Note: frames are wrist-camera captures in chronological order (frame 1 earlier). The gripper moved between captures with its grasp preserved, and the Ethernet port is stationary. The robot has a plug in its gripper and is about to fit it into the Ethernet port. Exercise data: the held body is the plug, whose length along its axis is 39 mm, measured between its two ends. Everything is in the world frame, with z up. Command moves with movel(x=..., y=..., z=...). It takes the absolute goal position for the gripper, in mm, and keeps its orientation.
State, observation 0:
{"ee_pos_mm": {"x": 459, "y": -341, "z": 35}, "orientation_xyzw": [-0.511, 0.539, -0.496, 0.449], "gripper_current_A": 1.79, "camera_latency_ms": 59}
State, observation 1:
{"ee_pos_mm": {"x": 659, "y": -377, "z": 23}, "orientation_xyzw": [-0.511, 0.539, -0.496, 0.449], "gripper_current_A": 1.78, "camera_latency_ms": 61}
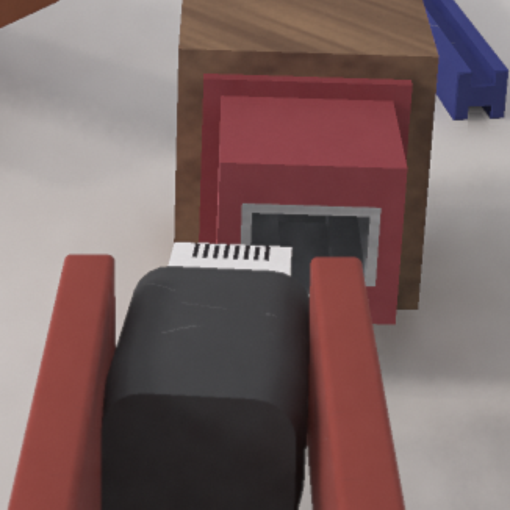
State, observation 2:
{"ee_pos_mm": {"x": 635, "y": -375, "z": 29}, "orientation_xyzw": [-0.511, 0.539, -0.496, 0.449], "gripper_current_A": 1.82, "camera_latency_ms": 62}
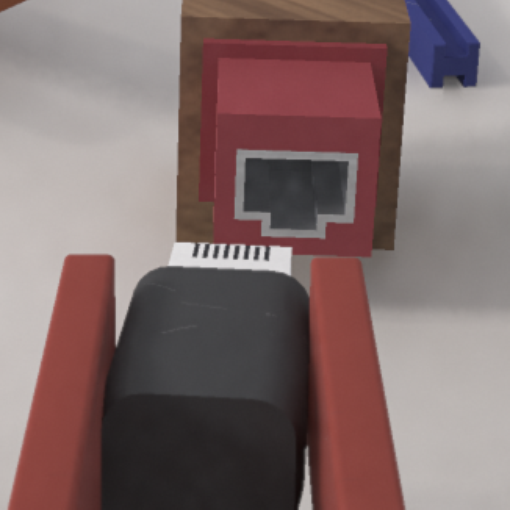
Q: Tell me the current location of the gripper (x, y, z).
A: {"x": 635, "y": -375, "z": 29}
